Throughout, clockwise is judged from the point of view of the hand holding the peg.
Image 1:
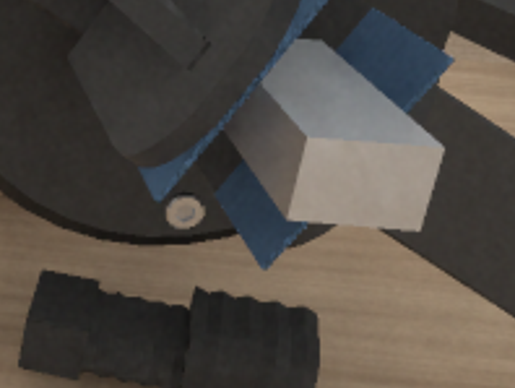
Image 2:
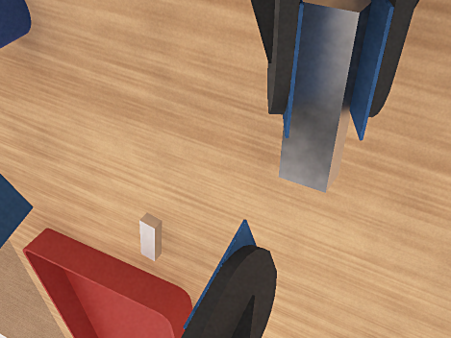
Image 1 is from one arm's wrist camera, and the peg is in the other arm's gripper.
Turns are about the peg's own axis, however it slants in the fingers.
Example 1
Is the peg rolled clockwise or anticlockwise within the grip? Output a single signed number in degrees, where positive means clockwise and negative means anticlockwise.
28

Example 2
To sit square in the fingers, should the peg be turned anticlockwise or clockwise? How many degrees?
28° anticlockwise
